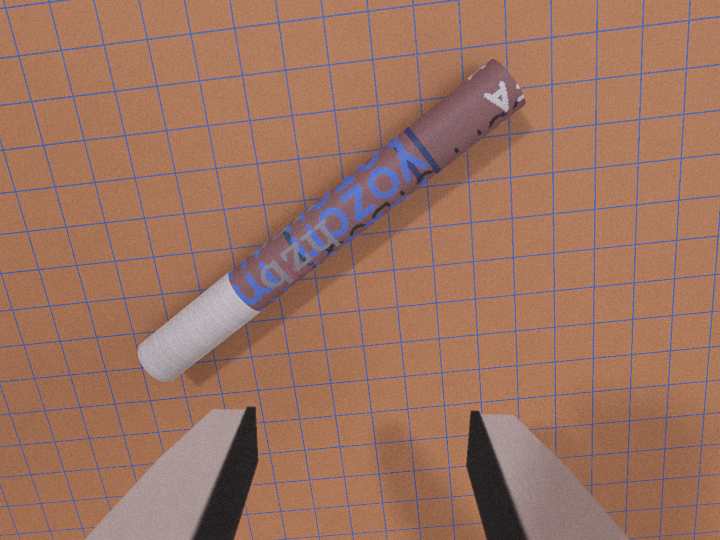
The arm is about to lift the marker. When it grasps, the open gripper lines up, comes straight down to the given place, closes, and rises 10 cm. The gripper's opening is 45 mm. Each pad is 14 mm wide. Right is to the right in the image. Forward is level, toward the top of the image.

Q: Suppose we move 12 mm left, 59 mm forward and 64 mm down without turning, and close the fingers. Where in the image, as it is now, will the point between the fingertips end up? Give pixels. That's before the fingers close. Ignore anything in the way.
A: (323, 136)

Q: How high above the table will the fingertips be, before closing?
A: 5 mm

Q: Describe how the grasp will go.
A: A finger hits the marker on the way in.

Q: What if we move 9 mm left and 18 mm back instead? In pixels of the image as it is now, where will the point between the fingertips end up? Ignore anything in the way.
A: (322, 506)

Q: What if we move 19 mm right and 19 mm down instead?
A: (440, 391)
